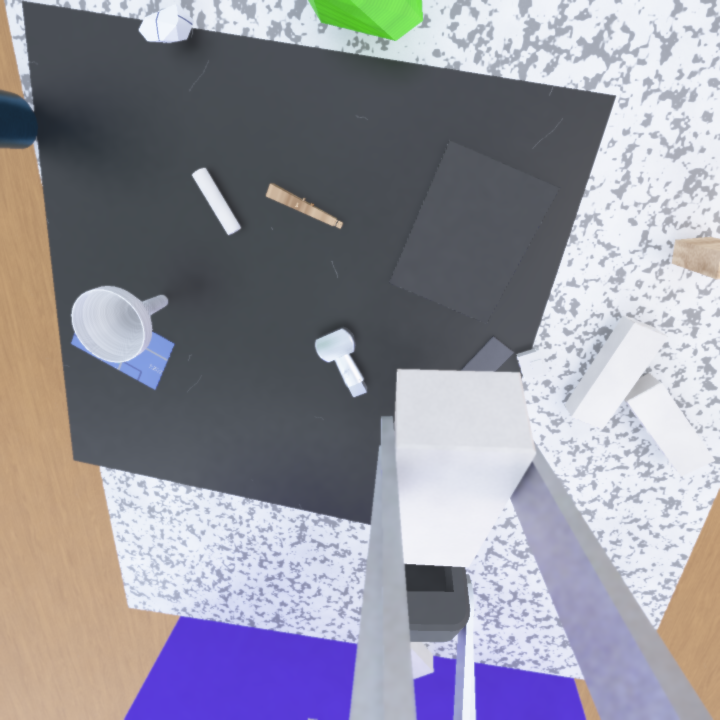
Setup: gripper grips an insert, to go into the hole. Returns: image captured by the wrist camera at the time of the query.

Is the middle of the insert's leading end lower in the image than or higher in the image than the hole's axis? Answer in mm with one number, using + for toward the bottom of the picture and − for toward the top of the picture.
+2.4
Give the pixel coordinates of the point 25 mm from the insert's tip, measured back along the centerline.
(434, 511)
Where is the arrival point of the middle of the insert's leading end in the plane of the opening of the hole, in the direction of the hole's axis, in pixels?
(418, 570)
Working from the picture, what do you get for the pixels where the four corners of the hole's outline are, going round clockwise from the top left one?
(384, 538), (448, 539), (453, 591), (385, 591)
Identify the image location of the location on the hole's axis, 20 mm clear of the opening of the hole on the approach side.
(421, 551)
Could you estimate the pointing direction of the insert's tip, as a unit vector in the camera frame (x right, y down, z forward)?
[0.03, 0.62, 0.78]
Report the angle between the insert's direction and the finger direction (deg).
60
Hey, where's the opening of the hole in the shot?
(418, 564)
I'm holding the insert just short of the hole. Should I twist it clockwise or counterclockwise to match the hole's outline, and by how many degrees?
Counterclockwise, 2 degrees.
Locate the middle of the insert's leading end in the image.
(427, 536)
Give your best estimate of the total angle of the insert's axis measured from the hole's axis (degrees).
0
